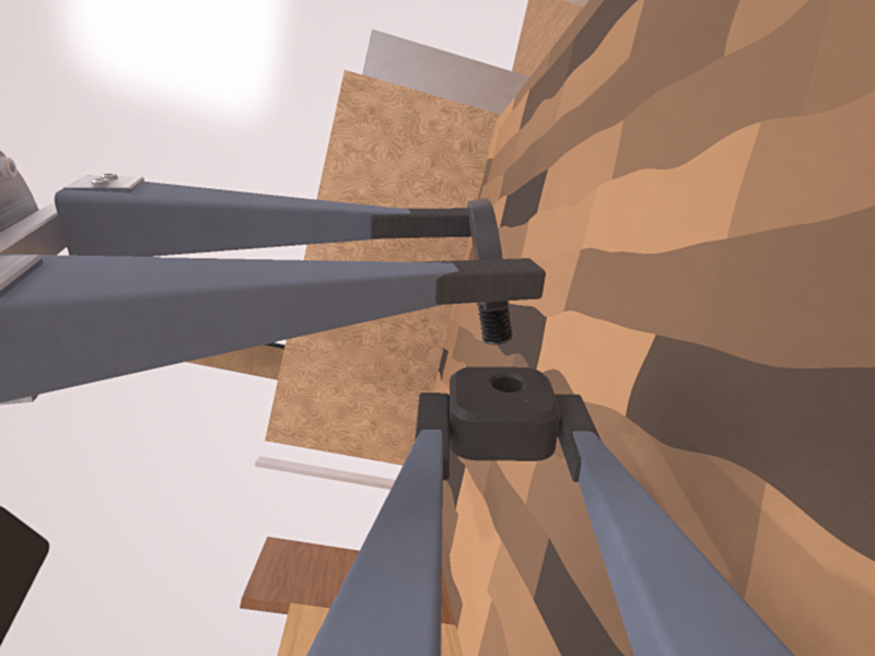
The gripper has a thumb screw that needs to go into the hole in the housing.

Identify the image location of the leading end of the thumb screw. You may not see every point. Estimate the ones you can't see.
[497, 339]
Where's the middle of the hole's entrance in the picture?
[507, 382]
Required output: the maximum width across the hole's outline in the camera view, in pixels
31 px
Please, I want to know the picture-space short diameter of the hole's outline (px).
16 px
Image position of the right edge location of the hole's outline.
[523, 383]
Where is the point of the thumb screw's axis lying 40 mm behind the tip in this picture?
[480, 212]
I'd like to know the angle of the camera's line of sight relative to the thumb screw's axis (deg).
68°
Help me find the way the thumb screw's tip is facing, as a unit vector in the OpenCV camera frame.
[0.16, 0.93, 0.33]
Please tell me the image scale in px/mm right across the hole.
3.0
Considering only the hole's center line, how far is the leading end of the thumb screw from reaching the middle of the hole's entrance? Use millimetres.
16.7 mm
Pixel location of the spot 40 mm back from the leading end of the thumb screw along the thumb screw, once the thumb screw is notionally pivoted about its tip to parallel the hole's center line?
[505, 212]
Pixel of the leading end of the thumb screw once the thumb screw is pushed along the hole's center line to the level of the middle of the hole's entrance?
[495, 384]
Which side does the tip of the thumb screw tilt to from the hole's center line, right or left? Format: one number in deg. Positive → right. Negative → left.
10
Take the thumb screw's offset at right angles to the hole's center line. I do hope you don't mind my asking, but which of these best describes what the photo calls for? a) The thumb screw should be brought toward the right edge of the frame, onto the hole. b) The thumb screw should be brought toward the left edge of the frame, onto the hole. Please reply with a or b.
a
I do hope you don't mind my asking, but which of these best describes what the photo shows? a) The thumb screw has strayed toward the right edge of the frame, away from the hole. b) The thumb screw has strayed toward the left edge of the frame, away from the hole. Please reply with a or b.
b
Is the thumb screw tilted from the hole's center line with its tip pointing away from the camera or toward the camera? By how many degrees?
toward, 4°
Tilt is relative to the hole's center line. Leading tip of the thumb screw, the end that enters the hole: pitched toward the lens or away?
Toward the lens
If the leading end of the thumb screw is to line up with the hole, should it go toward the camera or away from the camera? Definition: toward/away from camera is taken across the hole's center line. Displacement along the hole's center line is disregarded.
away
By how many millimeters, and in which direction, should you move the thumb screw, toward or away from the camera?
1.9 mm away from the camera
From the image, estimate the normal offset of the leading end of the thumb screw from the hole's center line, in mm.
4.5 mm
